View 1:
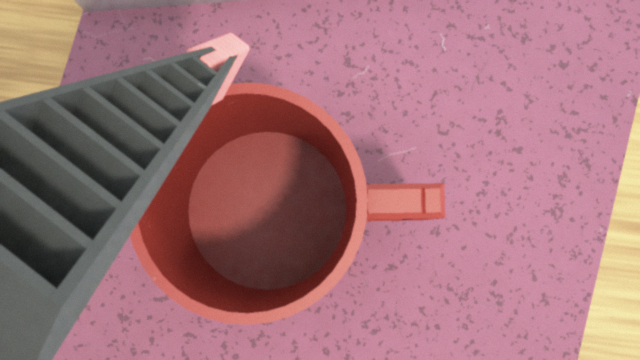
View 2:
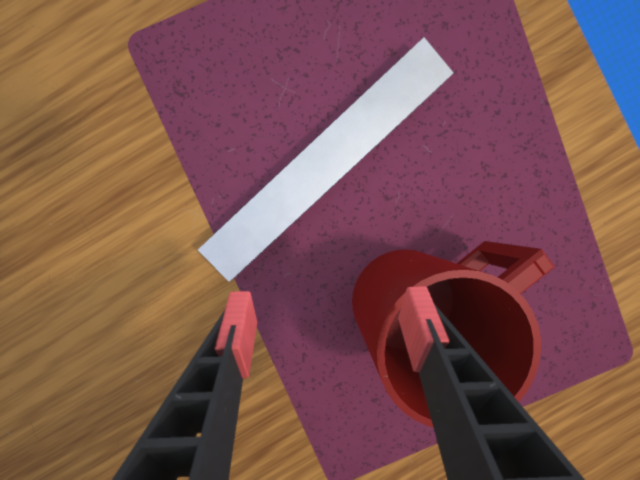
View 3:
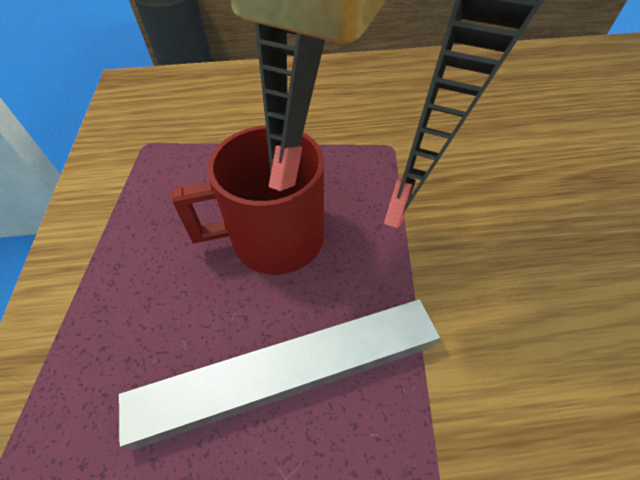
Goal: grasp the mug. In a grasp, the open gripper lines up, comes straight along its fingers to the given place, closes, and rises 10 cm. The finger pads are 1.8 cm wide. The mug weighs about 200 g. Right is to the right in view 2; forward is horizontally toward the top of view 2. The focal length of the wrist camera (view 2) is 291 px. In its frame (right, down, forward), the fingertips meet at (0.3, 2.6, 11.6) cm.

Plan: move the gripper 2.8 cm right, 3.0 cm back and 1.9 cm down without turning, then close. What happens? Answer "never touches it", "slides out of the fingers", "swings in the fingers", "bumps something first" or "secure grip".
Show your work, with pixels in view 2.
Open fingertips: (323, 356) and (447, 352)
Their height above the table: 7.9 cm
Way in: clear.
The fingers overlap it by 1.0 cm from their tips.
Width at the pads: 0.7 cm
Once gripped, the pads press on it about 10° from head-on.
Weight: about 200 g
Center of mass: (428, 310)
The pads can hold that.
Answer: secure grip
